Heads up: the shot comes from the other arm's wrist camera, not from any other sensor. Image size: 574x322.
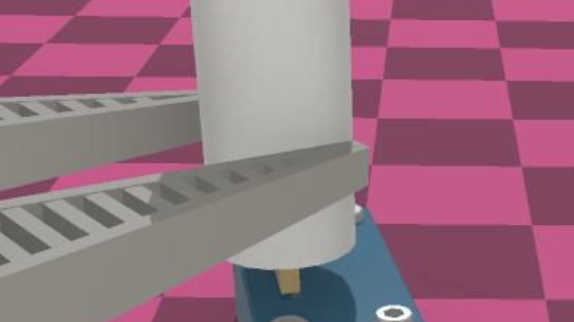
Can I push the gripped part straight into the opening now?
Yes. It's lined up and straight, so slide it straight in.

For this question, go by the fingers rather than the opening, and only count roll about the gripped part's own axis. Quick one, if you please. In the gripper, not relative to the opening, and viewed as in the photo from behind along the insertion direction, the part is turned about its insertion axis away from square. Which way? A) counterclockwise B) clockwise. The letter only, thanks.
B

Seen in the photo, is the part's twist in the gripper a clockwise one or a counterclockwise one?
It's a clockwise twist.
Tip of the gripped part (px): (284, 274)
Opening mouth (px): (285, 280)
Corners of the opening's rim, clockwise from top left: (269, 262), (289, 260), (302, 299), (280, 301)
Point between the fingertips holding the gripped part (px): (298, 134)
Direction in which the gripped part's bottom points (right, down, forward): [-0.01, 0.88, 0.47]
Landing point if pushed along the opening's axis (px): (285, 280)
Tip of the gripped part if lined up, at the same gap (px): (285, 274)
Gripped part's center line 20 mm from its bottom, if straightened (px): (279, 171)
